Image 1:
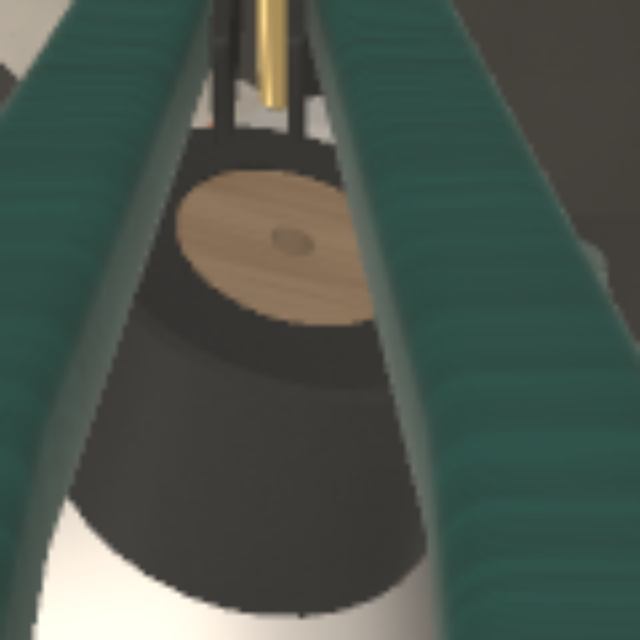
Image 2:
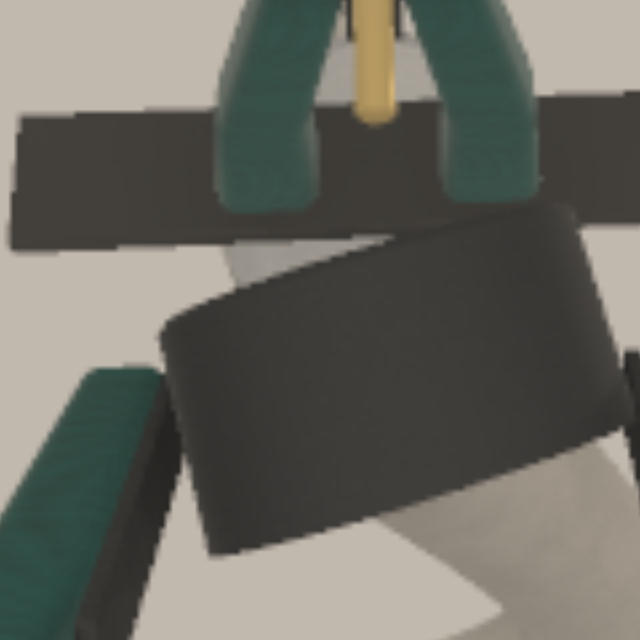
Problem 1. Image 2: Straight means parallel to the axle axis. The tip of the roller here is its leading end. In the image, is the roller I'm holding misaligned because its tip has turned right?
No
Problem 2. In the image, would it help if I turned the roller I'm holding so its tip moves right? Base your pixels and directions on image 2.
Yes
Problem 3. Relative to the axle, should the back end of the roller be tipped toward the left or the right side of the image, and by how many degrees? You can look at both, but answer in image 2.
Toward the left side, 14 degrees
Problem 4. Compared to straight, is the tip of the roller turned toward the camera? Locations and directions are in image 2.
Yes
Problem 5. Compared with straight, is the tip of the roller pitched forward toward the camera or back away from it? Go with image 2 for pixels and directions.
The tip is pitched forward toward the camera.
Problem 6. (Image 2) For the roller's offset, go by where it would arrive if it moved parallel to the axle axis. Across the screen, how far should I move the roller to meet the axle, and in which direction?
1.2 mm to the right
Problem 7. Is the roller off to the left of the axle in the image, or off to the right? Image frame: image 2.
It's off to the left.
